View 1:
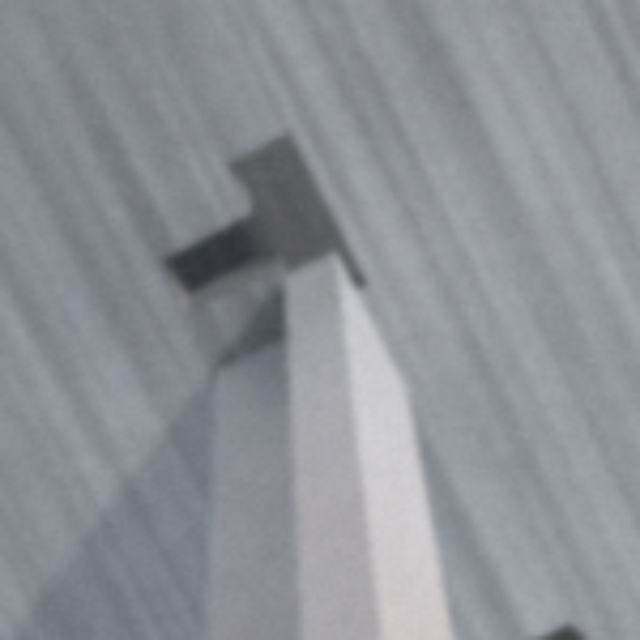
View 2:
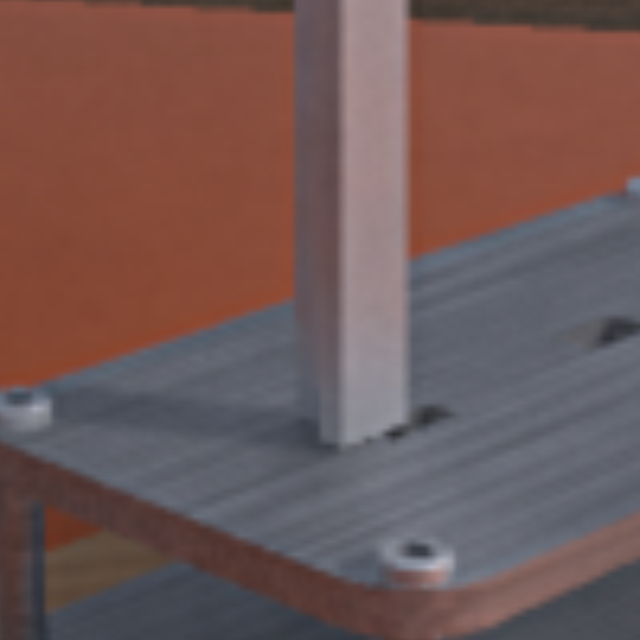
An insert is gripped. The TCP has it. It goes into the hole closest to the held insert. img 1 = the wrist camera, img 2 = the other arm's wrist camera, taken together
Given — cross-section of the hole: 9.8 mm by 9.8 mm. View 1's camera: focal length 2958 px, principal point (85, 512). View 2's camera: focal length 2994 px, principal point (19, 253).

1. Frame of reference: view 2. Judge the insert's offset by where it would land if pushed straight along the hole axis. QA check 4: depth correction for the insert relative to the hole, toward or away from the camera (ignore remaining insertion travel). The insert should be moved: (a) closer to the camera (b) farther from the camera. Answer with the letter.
b
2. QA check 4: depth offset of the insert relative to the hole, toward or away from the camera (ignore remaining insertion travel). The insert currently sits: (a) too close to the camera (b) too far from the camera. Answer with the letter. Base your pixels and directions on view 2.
a
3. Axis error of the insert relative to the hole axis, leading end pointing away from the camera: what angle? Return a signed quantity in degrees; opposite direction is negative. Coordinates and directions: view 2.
-1
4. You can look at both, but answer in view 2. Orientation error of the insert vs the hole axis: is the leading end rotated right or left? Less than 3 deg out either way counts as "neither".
neither
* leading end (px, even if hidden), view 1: (298, 355)
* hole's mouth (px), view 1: (250, 248)
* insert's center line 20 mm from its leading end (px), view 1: (305, 457)
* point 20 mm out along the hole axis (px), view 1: (258, 334)
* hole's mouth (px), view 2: (388, 413)
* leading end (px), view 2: (340, 428)
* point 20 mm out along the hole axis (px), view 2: (392, 224)
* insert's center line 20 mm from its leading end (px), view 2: (339, 235)
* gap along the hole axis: 0.2 mm
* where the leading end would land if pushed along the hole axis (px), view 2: (340, 430)
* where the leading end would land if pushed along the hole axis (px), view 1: (298, 354)
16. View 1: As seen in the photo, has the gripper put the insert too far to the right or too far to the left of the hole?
It has put it too far to the right.
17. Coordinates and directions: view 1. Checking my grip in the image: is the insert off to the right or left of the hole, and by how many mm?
Right, 2.8 mm
